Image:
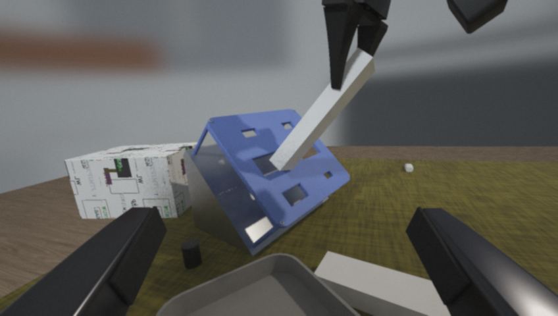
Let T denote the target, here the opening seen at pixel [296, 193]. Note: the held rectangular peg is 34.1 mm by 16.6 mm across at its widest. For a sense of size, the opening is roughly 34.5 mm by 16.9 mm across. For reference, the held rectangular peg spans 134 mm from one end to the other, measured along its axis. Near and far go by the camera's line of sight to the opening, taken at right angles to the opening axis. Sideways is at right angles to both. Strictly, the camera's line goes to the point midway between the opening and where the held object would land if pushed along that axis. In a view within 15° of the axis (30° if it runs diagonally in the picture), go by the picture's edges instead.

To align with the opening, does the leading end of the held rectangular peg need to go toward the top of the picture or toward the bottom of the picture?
down
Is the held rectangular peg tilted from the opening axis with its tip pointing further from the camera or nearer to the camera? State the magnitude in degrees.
nearer, 21°
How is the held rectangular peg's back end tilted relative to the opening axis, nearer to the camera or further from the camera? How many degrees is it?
further, 21°
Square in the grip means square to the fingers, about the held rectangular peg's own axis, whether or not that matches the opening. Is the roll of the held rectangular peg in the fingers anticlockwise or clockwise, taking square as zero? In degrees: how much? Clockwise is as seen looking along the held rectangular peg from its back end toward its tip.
anticlockwise, 2°
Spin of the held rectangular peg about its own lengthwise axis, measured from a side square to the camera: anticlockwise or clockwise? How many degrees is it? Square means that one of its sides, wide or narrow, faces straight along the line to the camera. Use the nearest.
clockwise, 18°
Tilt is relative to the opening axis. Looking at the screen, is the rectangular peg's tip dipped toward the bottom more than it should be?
Yes
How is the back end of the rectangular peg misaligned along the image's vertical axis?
Tilted up
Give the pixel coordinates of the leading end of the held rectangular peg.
(281, 165)
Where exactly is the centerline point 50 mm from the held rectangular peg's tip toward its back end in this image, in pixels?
(310, 129)
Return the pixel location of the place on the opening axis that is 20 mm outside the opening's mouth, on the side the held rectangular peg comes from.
(307, 184)
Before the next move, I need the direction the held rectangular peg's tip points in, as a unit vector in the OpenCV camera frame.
[-0.60, 0.75, 0.28]
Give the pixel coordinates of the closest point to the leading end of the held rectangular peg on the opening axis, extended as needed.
(300, 190)
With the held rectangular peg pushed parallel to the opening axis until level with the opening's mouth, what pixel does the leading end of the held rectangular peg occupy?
(278, 168)
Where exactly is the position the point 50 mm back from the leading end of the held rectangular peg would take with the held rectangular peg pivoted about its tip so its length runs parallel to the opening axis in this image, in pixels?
(308, 135)
